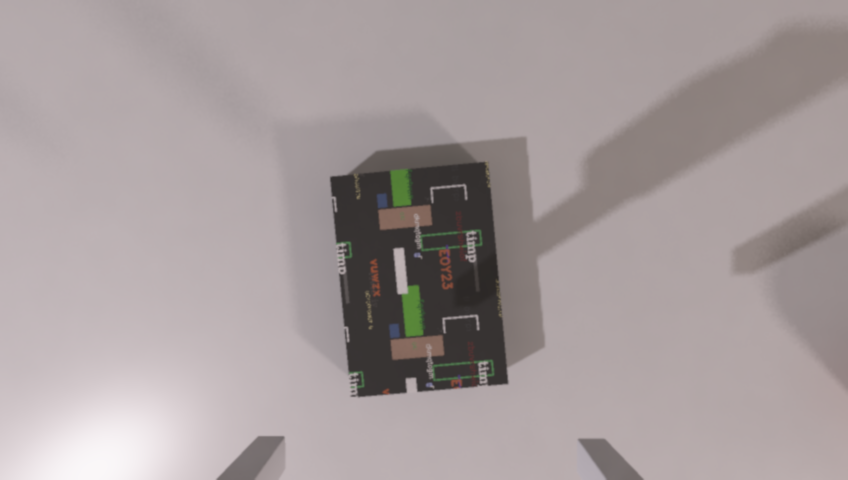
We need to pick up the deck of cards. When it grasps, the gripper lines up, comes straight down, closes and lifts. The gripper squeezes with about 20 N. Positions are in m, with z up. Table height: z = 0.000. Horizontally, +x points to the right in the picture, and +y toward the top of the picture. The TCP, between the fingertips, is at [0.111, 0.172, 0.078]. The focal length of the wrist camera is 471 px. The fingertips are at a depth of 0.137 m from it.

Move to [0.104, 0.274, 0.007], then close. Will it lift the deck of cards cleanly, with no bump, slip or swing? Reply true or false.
false

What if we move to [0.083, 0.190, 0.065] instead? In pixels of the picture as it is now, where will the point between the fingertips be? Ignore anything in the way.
[341, 379]

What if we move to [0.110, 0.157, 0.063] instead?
[425, 477]

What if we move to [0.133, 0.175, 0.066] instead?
[497, 427]

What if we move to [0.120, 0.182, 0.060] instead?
[455, 398]

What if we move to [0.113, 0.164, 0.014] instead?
[433, 402]

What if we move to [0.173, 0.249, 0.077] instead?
[643, 190]
